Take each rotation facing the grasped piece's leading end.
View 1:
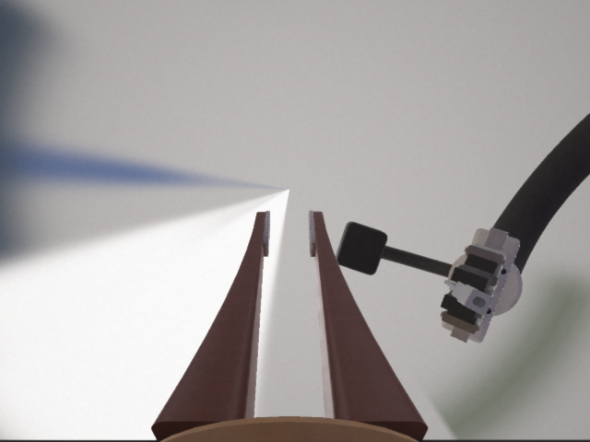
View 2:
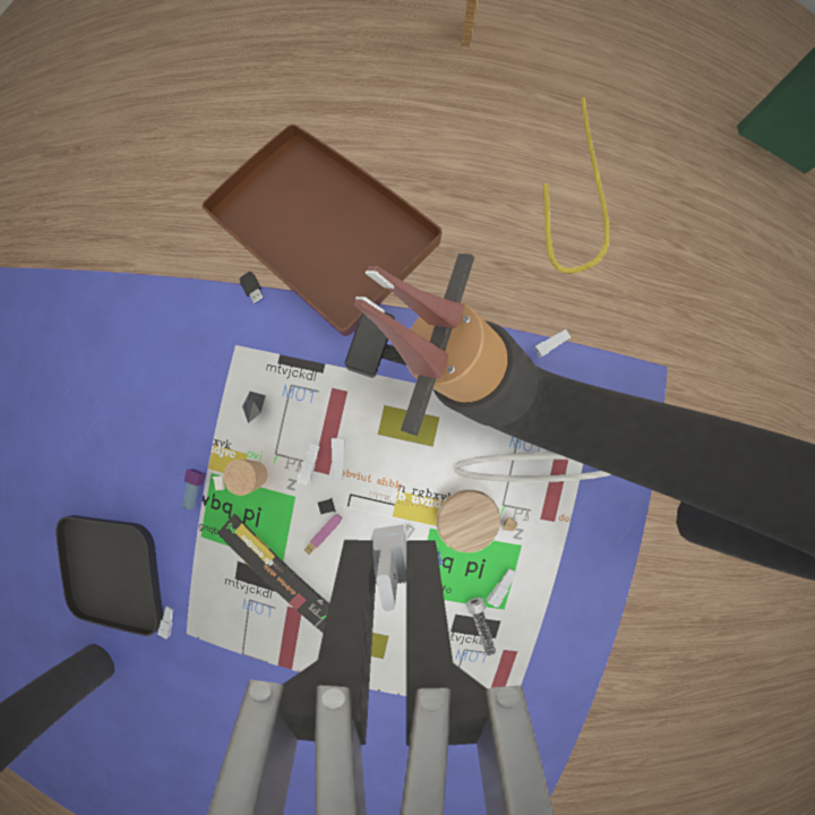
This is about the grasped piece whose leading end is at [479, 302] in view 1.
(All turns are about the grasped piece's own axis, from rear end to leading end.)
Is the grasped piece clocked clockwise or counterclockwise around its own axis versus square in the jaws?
clockwise
